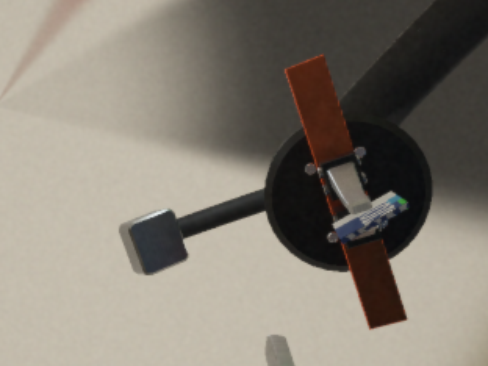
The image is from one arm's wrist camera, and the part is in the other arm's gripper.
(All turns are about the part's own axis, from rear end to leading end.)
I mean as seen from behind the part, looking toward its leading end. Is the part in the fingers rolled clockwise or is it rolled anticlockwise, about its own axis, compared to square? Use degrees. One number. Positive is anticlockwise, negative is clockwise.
-13
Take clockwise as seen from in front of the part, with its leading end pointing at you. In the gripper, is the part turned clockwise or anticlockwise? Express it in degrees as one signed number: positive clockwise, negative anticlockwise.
-13
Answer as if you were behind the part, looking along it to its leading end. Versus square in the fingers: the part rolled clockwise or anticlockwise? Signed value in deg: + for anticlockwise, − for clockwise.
-13
